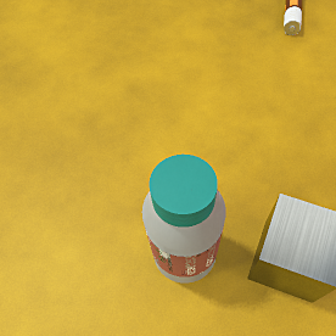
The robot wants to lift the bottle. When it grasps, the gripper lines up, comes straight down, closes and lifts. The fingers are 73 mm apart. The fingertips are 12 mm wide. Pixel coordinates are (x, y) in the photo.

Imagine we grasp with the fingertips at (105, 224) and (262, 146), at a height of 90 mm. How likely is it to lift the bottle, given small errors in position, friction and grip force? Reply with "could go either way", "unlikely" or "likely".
could go either way
